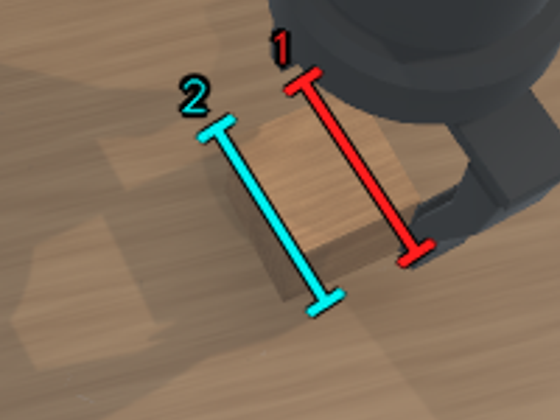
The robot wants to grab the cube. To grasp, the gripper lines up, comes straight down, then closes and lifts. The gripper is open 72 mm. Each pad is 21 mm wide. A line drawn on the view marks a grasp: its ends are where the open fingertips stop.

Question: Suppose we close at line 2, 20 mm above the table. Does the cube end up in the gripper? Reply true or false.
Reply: true
